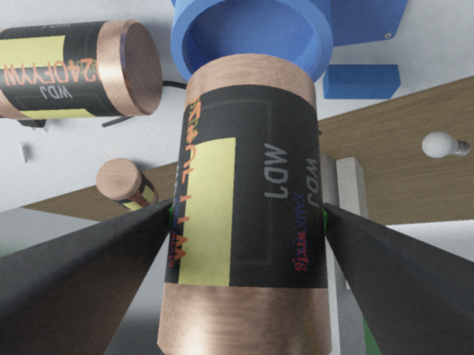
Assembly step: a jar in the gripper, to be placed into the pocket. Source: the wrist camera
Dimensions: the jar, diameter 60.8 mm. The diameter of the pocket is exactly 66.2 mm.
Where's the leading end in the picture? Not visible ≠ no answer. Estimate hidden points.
(250, 97)

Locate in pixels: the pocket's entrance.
(250, 60)

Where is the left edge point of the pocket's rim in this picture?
(187, 59)

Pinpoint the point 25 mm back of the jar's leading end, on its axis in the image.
(249, 144)

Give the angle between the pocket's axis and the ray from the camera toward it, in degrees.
48

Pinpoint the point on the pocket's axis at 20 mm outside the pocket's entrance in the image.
(250, 92)

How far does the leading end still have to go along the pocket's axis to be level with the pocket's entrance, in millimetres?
24 mm

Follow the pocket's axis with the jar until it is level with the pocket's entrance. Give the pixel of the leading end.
(251, 57)

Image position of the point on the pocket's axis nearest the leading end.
(249, 100)

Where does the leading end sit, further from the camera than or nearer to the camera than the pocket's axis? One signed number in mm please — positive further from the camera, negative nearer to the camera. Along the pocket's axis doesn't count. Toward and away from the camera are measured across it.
-2

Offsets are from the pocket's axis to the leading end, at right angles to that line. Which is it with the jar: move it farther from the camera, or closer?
Move it farther from the camera, 2 mm.
